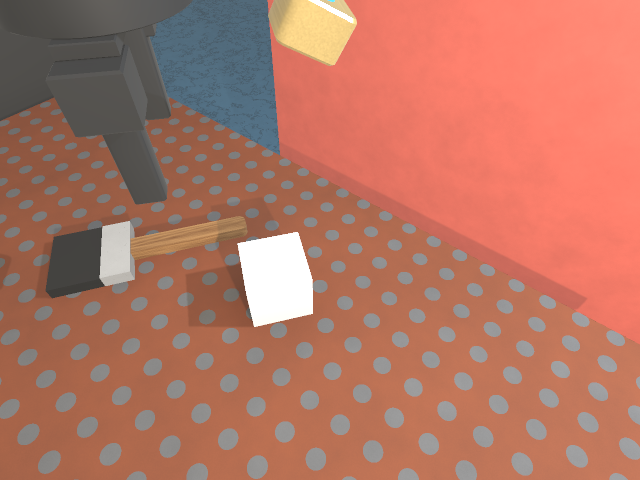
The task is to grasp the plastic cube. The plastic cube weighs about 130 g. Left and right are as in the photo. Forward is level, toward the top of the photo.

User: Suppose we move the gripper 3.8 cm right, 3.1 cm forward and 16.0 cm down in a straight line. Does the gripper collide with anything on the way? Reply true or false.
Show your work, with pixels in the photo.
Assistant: Path of the gripper's tip: (155, 151) to (256, 270)
Height above the table: 16.6 cm to 0.6 cm
After 12.0 cm, a finger hits the plastic cube at (249, 287).
Answer: true
